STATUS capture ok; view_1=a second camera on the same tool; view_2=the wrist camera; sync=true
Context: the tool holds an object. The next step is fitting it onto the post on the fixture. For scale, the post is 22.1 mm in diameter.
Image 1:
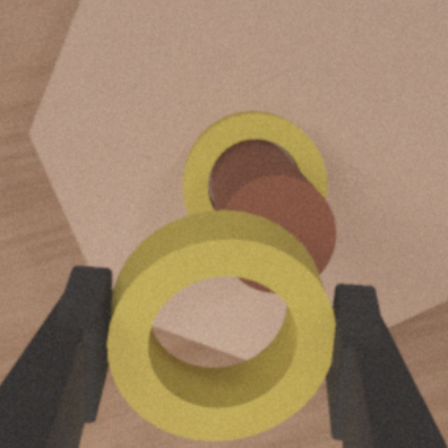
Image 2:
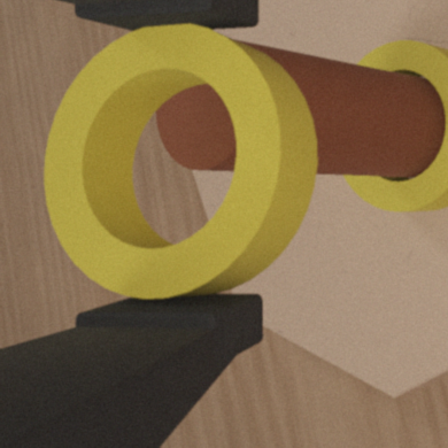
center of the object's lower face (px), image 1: (218, 307)
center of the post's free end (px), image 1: (277, 234)
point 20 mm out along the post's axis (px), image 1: (290, 262)
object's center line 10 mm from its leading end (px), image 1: (223, 341)
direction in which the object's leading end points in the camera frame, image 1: [-0.10, -0.25, 0.96]
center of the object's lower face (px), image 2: (203, 165)
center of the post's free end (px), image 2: (201, 102)
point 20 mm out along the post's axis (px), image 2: (91, 89)
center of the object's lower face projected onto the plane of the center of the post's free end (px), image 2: (249, 166)
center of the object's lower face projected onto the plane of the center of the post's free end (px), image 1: (216, 291)
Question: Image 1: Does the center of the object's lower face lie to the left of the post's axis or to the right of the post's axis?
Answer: left
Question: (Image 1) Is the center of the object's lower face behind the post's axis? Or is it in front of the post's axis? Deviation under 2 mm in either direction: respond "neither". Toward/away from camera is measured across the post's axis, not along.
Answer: behind
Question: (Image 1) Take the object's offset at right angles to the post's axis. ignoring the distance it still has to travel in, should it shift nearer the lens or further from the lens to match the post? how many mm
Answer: nearer the lens, 7.3 mm
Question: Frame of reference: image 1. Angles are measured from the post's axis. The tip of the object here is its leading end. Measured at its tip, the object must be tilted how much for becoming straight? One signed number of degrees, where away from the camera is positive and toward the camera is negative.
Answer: +14.8°
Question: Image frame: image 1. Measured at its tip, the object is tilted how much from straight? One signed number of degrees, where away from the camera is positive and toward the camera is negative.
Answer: -14.8°
